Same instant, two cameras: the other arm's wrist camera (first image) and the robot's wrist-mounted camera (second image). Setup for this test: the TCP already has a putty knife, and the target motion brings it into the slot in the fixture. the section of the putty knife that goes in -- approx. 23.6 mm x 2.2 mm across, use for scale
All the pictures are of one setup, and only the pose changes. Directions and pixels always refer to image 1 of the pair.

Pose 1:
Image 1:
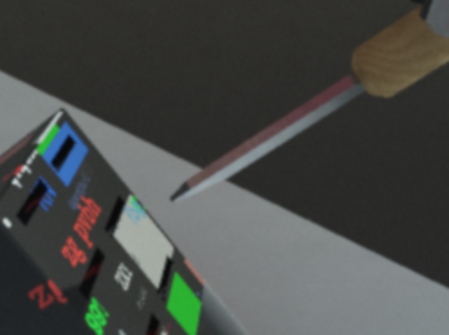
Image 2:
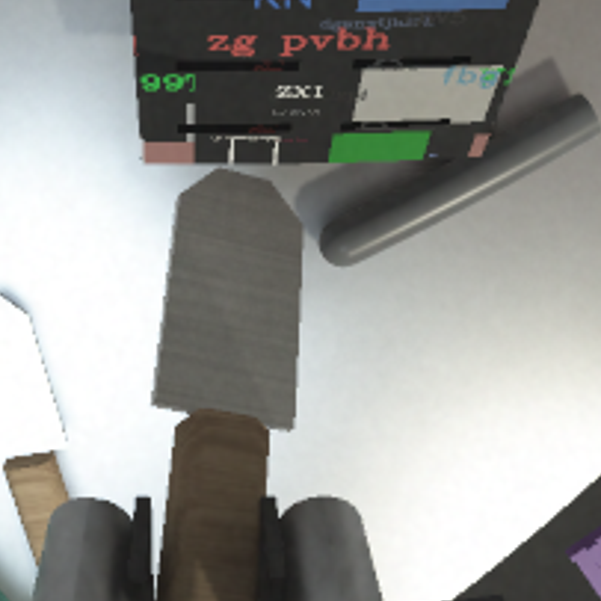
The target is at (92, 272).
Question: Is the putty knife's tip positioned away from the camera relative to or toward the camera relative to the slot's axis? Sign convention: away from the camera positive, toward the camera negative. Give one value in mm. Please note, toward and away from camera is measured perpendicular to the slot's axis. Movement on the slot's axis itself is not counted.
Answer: -0.8
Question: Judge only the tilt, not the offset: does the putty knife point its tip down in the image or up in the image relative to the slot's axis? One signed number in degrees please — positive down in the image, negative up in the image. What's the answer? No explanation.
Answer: -1
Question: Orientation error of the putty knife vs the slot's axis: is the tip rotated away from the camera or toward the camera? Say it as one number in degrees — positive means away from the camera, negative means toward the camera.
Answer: 5
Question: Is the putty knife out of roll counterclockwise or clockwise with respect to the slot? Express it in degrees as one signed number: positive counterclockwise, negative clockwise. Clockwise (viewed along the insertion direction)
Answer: -20
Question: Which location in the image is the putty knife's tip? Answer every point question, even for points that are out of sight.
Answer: (179, 197)
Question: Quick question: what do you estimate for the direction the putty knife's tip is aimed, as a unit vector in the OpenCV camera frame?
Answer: [-0.71, 0.47, 0.53]

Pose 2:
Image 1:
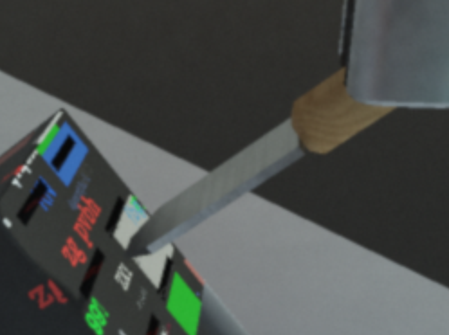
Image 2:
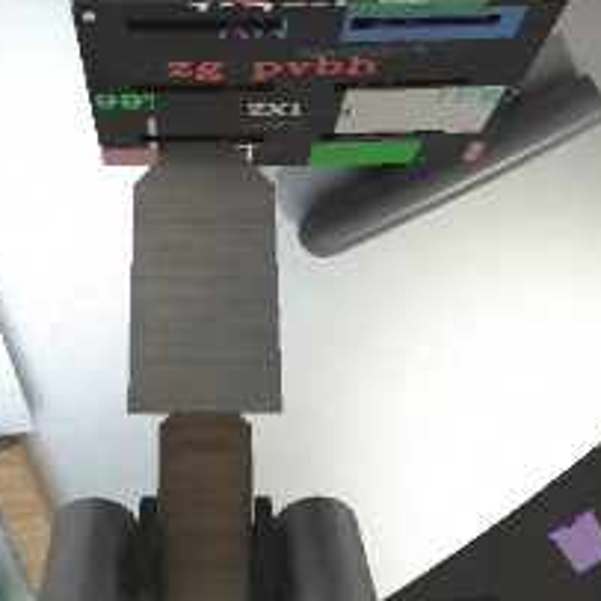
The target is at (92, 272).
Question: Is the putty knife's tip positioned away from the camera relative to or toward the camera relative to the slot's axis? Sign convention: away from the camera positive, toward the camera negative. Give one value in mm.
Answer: 0.0
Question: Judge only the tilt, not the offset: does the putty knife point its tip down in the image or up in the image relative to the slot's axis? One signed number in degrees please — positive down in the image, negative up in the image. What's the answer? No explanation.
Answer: 0
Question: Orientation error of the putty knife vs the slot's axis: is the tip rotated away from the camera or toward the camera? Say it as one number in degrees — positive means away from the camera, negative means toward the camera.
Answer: 0
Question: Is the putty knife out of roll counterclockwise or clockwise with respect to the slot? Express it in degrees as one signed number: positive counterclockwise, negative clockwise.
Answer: 0
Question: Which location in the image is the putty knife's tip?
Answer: (128, 248)
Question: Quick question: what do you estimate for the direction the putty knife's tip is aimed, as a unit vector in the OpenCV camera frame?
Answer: [-0.73, 0.51, 0.45]

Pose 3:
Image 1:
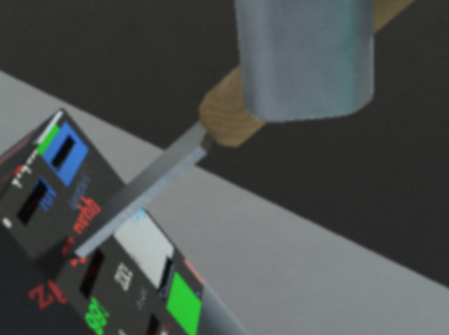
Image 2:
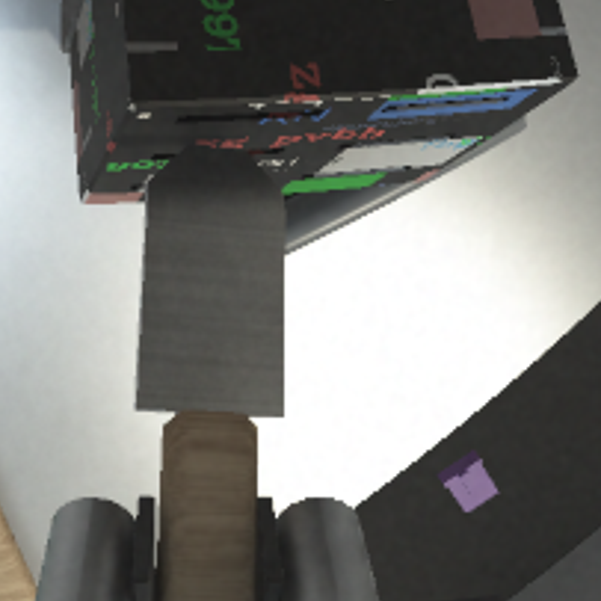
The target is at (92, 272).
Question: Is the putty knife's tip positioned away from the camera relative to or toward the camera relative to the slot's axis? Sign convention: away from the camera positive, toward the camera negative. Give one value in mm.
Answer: -4.3
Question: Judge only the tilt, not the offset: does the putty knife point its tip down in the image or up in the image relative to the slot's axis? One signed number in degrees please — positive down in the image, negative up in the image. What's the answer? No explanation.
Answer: 5
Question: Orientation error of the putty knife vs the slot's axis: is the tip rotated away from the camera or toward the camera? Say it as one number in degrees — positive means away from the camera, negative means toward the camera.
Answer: 11
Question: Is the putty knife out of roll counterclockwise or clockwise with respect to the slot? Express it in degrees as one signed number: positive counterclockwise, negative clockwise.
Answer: 0
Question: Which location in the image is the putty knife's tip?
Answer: (72, 248)
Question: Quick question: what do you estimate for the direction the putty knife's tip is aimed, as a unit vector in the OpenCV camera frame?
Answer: [-0.59, 0.53, 0.61]

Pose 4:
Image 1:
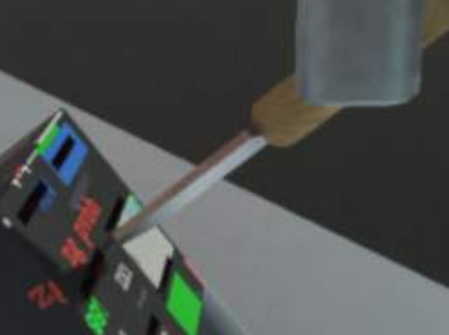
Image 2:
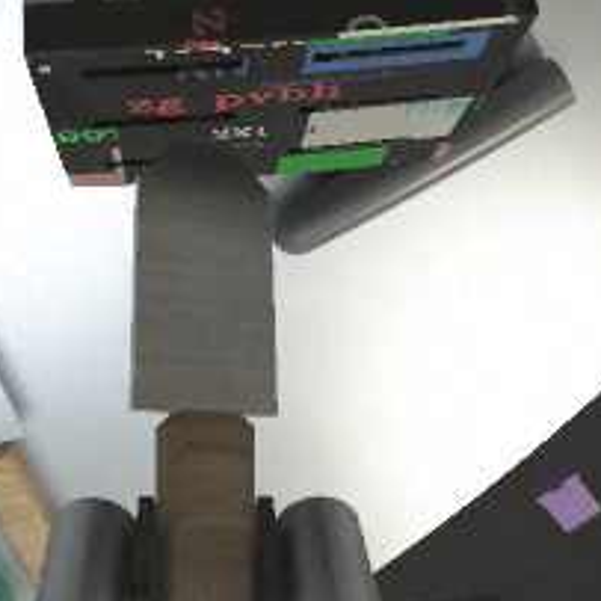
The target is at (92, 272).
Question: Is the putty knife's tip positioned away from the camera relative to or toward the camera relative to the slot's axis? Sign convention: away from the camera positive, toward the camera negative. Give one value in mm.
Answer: 5.7
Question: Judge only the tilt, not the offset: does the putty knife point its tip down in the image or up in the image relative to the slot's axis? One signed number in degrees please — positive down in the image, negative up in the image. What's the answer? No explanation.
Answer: 3
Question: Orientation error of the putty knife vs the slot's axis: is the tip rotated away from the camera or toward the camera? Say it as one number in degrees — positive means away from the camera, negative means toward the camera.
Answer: 5
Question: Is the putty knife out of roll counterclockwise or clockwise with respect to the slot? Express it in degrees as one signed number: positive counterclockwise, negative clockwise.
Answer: -20
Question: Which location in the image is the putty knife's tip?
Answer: (111, 247)
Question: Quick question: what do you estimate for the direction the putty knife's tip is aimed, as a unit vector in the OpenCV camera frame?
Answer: [-0.67, 0.53, 0.52]

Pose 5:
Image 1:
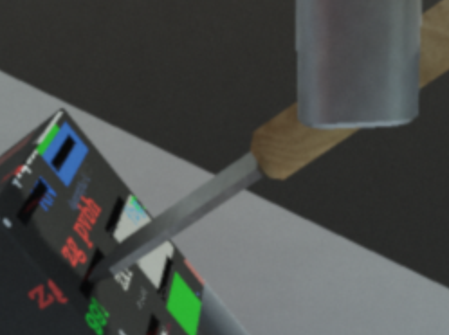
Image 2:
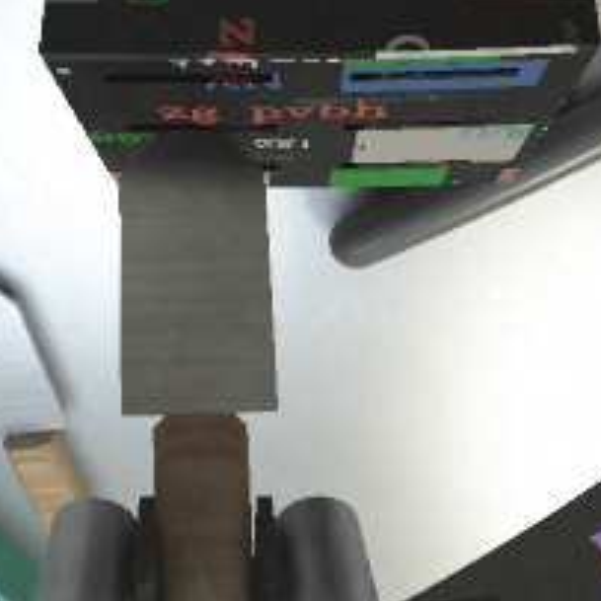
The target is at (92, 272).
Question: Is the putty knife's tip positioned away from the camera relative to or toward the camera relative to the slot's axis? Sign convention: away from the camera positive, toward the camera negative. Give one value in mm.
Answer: -1.8
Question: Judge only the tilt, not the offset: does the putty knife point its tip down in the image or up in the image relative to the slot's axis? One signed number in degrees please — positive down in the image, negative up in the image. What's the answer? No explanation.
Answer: 1
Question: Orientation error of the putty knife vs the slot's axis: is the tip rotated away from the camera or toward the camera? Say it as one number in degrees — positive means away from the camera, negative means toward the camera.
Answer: -4
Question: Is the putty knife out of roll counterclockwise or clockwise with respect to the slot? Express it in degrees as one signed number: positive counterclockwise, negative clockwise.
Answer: -5
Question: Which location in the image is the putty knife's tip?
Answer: (93, 274)
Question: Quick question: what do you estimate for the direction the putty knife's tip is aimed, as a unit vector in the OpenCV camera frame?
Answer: [-0.75, 0.53, 0.38]
